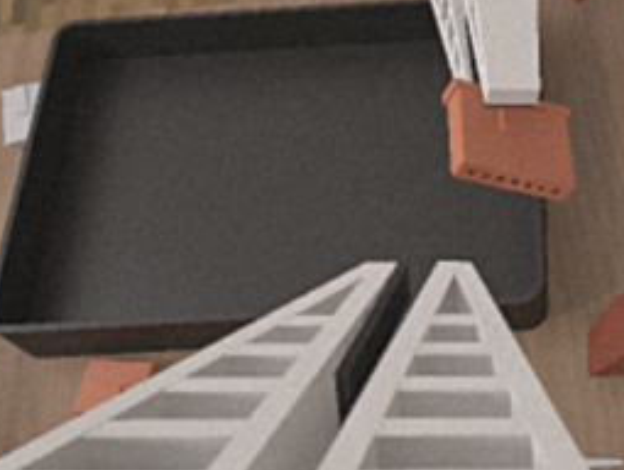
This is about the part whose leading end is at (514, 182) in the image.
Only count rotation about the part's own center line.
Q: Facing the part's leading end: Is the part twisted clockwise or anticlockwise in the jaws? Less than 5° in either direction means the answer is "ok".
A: Clockwise

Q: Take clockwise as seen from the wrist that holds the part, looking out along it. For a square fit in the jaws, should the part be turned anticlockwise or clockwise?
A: Clockwise

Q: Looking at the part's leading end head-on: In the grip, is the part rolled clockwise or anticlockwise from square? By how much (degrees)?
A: Clockwise, 18°
